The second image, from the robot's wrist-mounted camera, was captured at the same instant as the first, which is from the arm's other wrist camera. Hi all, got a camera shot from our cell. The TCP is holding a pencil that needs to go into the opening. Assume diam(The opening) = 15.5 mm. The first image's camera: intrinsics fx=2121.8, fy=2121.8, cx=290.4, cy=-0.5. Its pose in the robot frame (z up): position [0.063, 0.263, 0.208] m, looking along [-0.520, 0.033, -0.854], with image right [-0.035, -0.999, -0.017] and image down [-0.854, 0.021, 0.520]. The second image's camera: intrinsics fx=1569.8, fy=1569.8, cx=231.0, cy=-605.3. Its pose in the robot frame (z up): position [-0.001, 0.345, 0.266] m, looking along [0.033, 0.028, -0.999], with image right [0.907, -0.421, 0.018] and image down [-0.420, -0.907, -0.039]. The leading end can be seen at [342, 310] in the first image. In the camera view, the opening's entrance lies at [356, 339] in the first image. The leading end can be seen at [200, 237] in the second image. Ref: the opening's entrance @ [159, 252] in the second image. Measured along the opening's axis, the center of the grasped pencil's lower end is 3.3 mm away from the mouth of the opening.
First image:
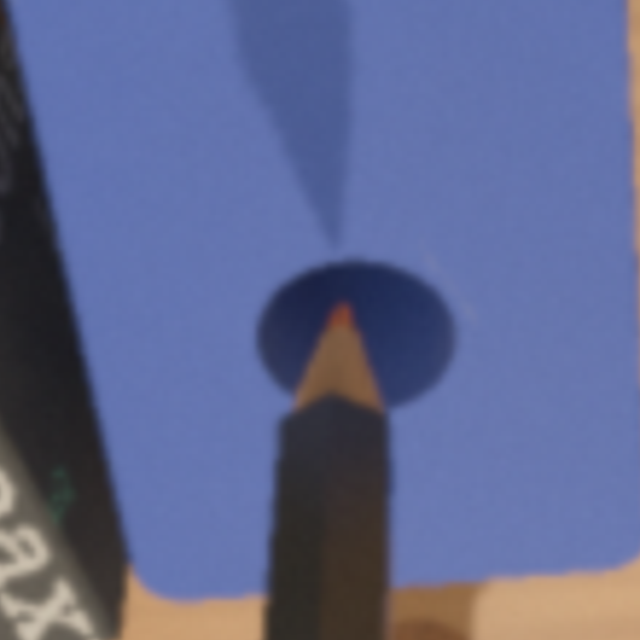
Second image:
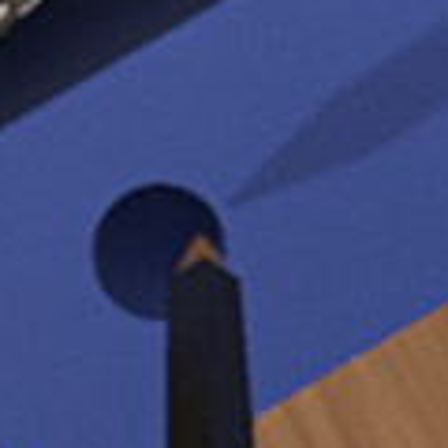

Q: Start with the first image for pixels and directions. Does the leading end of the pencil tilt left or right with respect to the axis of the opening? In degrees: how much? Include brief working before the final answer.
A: Leading end at [342, 310]
20 mm back along its center line: [334, 497]
If it were straight, that would be at [343, 505]
The difference has a component of 9.1 px left
At about 15.14 px/mm, that's 9.1 / 15.14 = 0.6 mm
Its back end leans asin(0.6 / 20) = 2° that way, so its leading end points right
Answer: right, 2°
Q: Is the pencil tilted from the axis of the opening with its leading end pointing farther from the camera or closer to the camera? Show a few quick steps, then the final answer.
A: If it were straight, the pencil would be seen about 40° from end-on
It's seen about 38° from end-on
Its back end leans 40 - 38 = 2° closer to the camera, so its leading end points farther from the camera
Answer: farther
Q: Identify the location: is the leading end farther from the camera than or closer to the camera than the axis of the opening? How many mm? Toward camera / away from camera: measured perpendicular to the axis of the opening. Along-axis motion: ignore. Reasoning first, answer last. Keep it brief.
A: The first image: leading end at [342, 310], opening at [356, 339]
The second image: leading end at [200, 237], opening at [159, 252]
Let g be the gap along the axis, d the offset away from the first image's camera, and s the offset to the right in the first image
s ≈ -1.0 mm
In the first image it looks -2.1 mm out along the axis: 0.65 g + 0.76 d = -2.1
In the second image it looks 4.5 mm across the axis (right is positive): -0.89 d + 0.46 s = 4.5
Solving: g = 3.3 mm, d = -5.6 mm
Answer: closer, 5.6 mm
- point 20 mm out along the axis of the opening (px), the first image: [358, 530]
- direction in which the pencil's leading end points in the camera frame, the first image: [0.05, -0.49, 0.87]
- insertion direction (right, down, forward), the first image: [0.02, -0.52, 0.85]
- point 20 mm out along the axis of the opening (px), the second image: [154, 351]
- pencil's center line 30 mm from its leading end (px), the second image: [206, 382]
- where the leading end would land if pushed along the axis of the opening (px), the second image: [200, 223]
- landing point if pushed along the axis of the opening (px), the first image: [342, 282]
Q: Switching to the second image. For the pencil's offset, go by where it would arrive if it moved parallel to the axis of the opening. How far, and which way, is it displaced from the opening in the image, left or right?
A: 4.6 mm right
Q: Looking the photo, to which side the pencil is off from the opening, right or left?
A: Right
